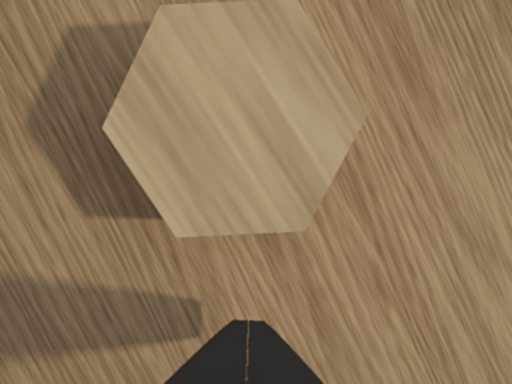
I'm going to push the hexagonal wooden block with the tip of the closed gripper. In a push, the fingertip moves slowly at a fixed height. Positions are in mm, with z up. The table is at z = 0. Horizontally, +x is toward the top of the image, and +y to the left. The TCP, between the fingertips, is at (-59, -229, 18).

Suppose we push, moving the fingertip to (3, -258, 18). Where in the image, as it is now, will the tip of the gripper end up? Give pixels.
(332, 163)

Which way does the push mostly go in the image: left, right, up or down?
up

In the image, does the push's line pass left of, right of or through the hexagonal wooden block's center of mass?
Right of it

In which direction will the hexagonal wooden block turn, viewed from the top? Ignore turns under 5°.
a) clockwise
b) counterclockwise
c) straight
b
